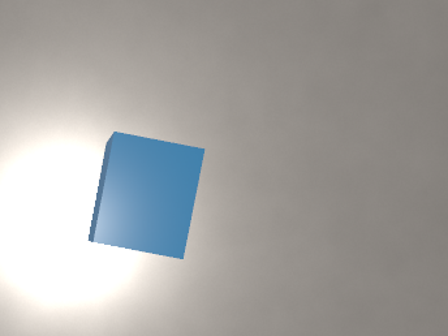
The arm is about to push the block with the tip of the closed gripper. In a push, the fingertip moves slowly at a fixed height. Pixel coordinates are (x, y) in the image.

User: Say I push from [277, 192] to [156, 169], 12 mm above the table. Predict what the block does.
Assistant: It slides, and turns counterclockwise by about 15° (seen from above).
